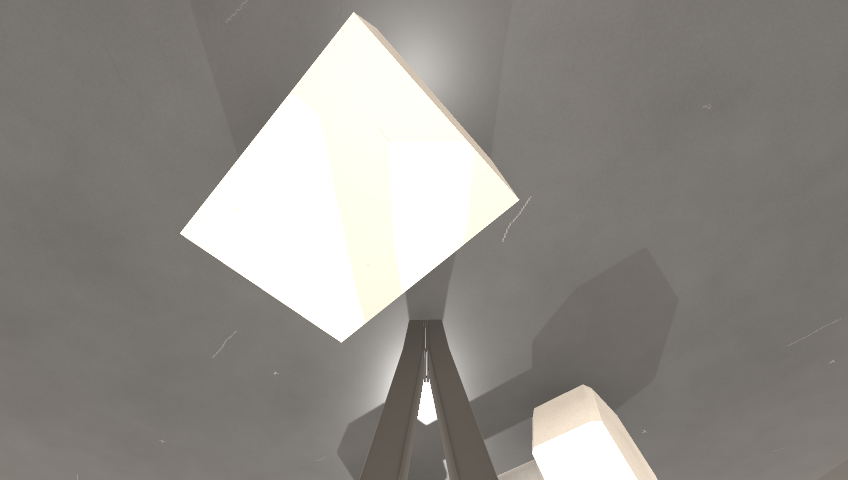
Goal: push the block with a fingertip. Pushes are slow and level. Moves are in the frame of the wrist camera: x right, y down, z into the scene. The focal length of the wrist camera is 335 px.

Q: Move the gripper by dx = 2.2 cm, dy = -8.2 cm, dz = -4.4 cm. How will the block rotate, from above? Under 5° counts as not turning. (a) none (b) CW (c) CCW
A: c
